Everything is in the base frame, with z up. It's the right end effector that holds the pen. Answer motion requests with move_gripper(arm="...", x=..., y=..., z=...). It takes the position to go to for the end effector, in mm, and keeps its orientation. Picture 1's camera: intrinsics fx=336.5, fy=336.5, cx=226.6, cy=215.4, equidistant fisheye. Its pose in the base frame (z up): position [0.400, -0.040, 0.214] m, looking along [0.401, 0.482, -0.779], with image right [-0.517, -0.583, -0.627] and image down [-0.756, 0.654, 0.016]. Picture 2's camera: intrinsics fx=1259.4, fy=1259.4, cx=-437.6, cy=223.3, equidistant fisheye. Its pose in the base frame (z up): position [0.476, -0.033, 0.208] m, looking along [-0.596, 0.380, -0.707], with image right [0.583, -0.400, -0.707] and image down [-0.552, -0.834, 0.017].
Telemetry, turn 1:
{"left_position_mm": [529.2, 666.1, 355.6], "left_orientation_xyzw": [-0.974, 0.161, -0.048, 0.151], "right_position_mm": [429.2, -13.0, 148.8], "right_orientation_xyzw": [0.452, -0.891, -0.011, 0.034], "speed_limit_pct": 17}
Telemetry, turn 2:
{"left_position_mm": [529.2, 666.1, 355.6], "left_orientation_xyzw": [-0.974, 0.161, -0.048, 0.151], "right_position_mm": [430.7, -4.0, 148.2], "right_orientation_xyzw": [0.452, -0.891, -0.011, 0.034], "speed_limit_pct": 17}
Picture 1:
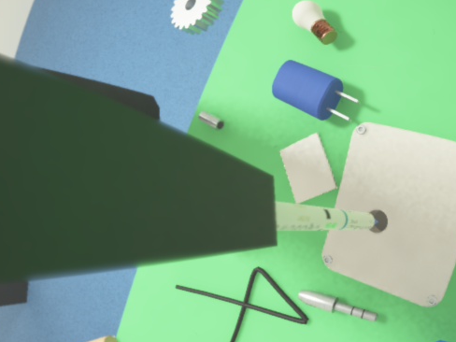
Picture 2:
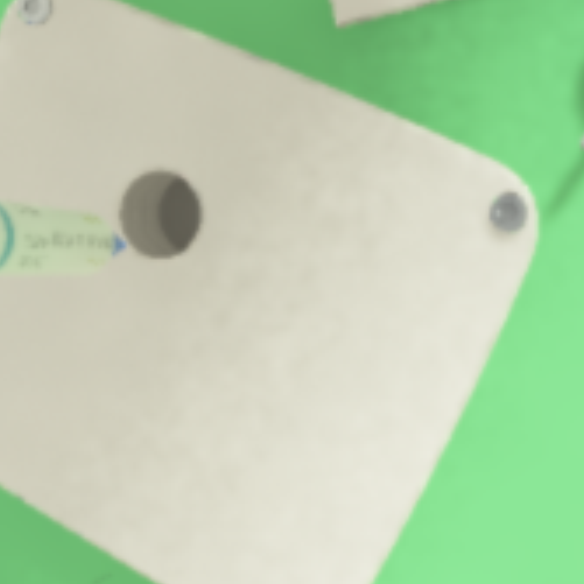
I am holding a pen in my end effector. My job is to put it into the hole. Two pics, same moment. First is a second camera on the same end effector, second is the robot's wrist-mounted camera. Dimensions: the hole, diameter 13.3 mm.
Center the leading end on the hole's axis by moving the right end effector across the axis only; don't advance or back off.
move_gripper(arm="right", x=433.1, y=-0.8, z=148.2)
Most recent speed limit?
17%
